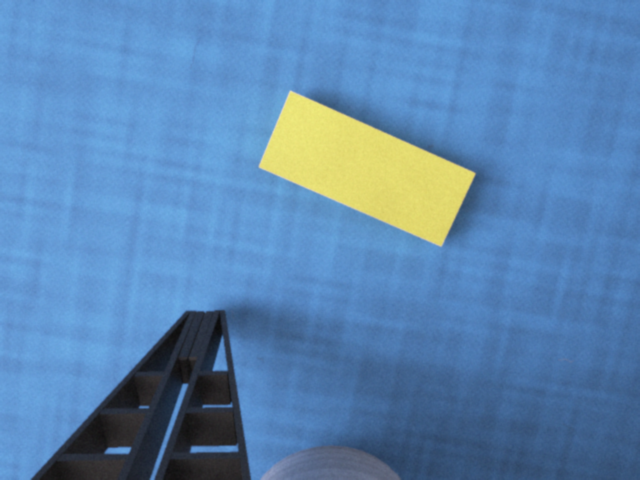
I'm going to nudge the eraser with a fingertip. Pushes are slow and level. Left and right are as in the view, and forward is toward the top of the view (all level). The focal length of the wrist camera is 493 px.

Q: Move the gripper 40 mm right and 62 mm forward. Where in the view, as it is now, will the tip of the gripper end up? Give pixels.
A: [347, 98]

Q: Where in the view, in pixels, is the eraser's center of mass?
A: [365, 170]

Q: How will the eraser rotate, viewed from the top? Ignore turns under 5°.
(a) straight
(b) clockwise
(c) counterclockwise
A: b
